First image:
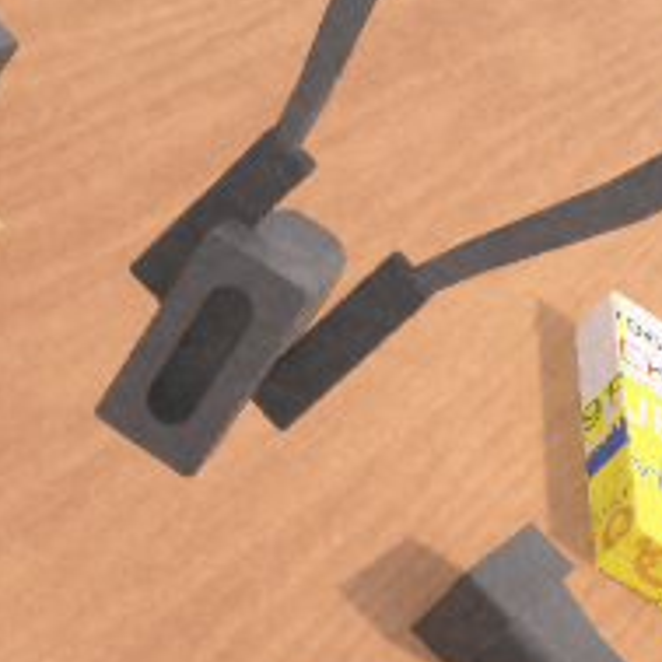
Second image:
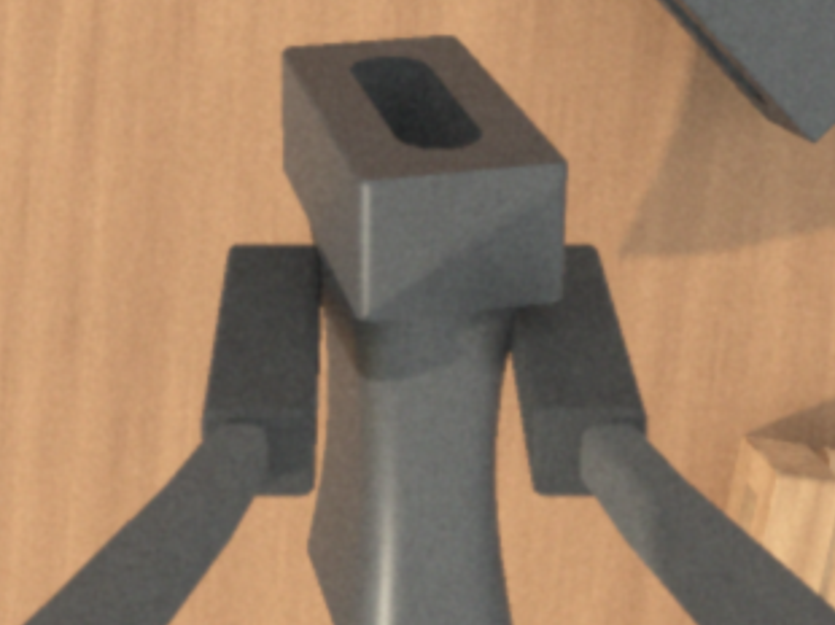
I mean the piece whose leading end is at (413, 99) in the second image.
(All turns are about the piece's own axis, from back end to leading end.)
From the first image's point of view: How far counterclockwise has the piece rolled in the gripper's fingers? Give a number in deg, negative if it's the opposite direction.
13
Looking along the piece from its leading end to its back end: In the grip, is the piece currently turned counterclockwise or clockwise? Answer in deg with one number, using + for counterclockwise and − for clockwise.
13
